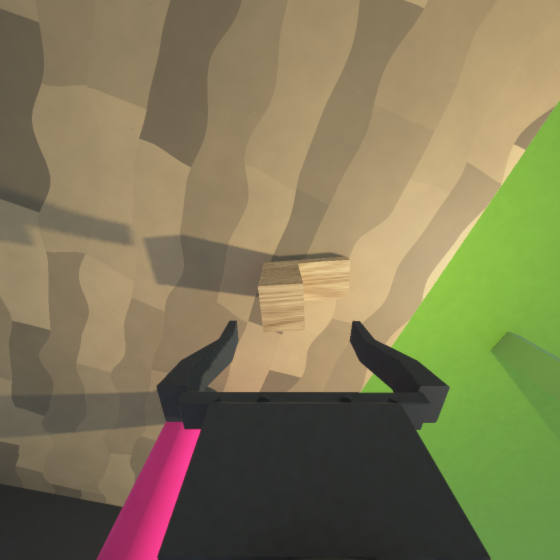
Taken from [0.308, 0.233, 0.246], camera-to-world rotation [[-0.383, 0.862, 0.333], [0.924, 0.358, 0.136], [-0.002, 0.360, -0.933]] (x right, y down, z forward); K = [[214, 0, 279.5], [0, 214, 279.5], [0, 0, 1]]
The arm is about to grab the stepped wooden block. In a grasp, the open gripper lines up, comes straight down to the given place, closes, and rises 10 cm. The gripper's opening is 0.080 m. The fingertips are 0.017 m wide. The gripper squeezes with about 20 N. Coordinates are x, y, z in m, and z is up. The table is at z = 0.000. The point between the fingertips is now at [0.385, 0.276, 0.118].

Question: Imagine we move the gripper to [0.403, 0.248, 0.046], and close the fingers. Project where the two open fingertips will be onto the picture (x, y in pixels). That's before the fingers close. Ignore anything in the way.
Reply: [220, 295] and [297, 295]

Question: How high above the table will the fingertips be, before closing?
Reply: 0.046 m

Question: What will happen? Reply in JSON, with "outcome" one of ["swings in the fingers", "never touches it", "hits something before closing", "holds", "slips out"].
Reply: {"outcome": "hits something before closing"}

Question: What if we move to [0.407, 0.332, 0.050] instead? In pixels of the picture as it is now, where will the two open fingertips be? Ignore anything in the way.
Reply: [293, 326] and [367, 326]

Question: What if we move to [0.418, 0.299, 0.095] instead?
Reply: [256, 353] and [348, 354]

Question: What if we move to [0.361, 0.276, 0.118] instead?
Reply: [249, 302] and [369, 302]

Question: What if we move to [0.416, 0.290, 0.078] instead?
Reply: [250, 336] and [335, 336]

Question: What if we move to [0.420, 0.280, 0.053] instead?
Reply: [242, 322] and [318, 322]

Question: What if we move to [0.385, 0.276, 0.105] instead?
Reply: [241, 320] and [345, 321]

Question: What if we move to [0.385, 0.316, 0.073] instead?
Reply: [287, 317] and [374, 317]

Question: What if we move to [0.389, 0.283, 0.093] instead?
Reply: [250, 320] and [347, 320]
